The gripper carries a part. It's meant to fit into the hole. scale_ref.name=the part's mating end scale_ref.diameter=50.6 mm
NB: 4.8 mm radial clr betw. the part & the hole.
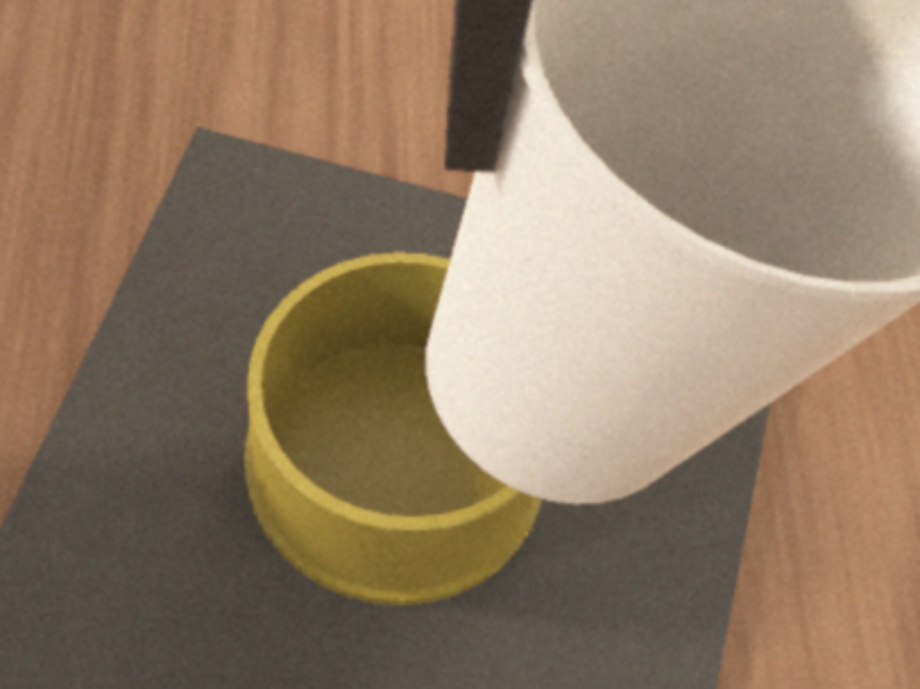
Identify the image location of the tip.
(559, 377)

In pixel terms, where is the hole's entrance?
(406, 382)

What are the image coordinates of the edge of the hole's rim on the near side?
(368, 510)

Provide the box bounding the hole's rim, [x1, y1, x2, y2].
[261, 262, 552, 516]

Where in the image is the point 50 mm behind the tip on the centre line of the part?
(672, 219)

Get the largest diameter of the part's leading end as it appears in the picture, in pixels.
275 px

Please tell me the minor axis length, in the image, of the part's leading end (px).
224 px

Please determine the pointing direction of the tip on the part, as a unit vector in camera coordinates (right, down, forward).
[-0.13, 0.44, 0.89]

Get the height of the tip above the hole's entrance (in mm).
22 mm

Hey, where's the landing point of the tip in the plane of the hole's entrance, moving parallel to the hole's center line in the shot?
(538, 431)

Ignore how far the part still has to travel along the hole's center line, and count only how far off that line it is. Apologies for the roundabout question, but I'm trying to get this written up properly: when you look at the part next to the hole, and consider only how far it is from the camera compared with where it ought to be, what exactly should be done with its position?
Move it farther from the camera

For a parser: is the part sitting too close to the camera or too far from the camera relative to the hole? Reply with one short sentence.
It is too close to the camera.
